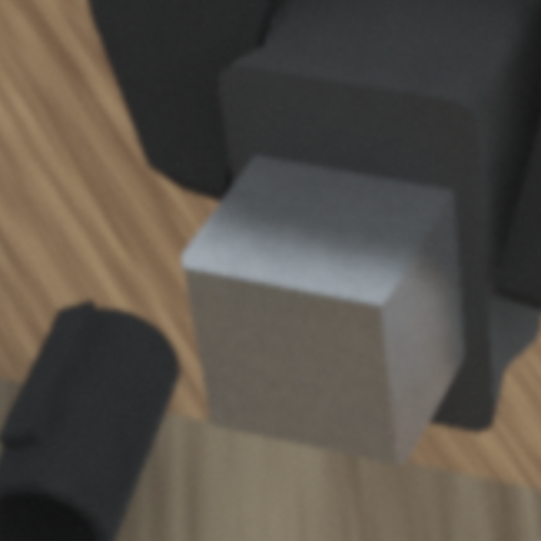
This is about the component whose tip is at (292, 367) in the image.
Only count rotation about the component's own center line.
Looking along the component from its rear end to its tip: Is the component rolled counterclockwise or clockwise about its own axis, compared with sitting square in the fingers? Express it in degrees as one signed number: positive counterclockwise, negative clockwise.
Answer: -12
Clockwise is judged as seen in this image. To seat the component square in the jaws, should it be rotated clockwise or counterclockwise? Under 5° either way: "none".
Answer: clockwise
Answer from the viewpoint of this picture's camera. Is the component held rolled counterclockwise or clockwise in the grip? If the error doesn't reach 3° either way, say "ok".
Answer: counterclockwise
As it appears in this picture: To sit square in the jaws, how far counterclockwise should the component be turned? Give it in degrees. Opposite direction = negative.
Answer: -12
